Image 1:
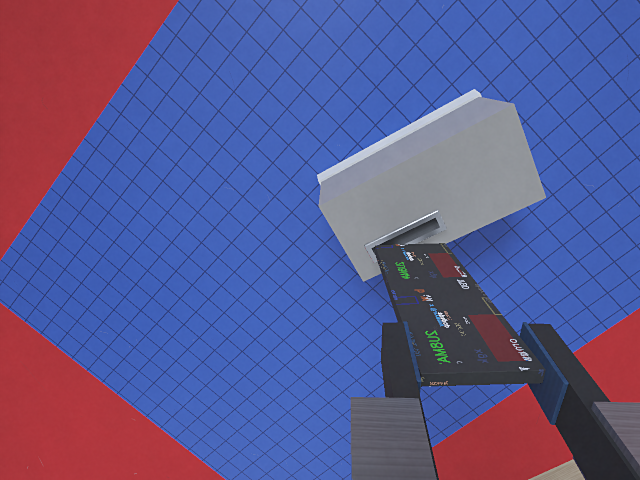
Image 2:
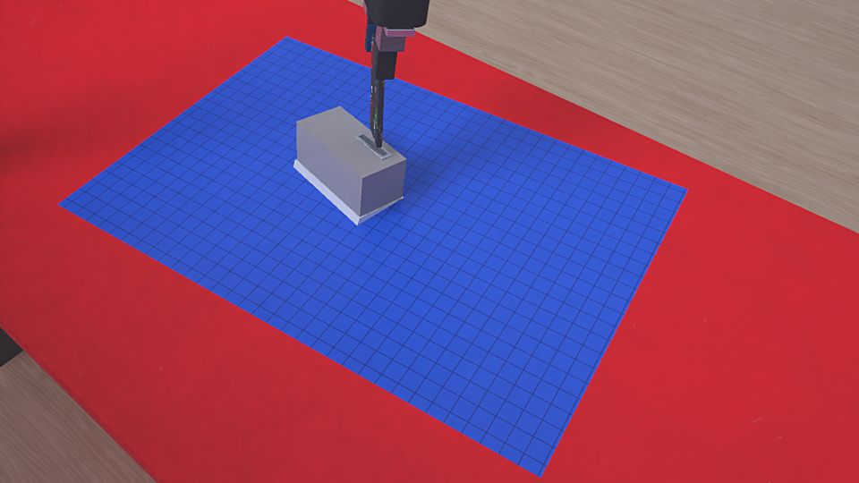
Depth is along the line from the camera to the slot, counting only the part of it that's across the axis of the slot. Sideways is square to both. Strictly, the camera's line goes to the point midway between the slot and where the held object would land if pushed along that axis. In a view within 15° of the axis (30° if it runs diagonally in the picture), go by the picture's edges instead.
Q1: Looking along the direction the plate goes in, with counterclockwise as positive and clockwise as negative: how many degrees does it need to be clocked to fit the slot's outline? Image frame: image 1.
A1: 27.5°
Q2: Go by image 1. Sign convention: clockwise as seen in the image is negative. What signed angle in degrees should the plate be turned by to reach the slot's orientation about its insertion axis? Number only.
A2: 27.5
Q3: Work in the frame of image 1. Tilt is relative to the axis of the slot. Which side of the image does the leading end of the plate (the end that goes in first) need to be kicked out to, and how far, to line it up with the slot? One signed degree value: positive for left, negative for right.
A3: -2.8°
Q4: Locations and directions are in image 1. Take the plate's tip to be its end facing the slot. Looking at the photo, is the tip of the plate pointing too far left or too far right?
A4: It's pointing too far left.
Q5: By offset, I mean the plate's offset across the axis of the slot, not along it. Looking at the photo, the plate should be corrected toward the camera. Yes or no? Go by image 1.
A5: Yes
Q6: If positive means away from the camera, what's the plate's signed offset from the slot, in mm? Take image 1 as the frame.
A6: +2.4 mm
